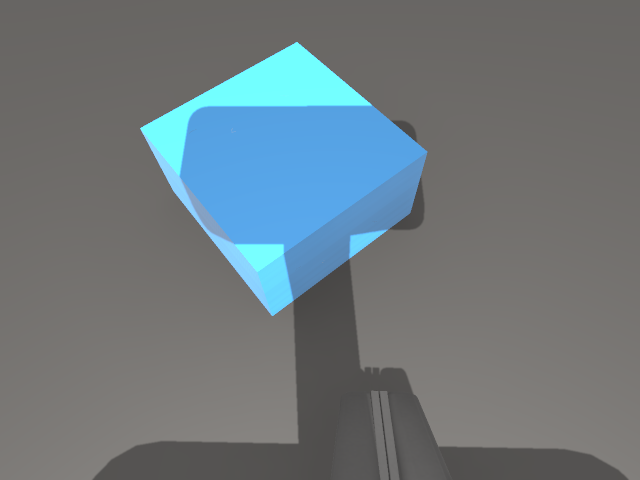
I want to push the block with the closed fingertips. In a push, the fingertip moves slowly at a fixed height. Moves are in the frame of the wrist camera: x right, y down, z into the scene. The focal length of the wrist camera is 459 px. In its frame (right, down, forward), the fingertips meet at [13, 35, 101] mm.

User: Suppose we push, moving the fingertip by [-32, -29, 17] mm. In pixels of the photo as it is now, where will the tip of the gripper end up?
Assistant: [243, 263]

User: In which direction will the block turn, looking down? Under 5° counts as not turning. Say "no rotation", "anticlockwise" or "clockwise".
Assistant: clockwise
